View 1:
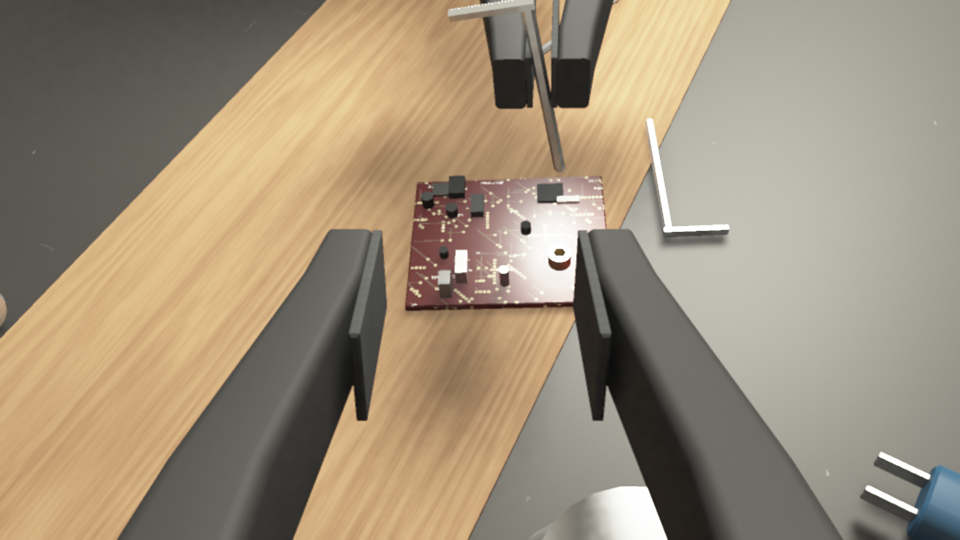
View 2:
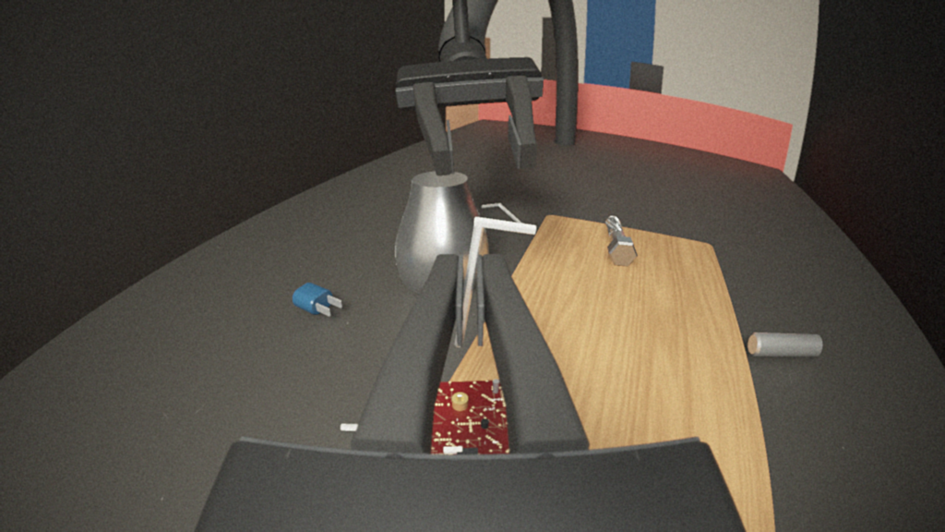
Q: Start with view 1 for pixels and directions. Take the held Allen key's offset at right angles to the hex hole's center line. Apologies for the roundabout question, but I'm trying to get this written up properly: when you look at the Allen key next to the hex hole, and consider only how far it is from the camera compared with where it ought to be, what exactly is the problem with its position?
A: It's too far from the camera

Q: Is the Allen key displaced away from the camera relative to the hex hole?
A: Yes

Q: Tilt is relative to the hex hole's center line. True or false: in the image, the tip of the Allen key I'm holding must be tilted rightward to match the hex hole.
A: False

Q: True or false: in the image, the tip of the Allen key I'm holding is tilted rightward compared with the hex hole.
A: True

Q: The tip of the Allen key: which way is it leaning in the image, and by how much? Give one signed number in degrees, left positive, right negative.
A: -8°
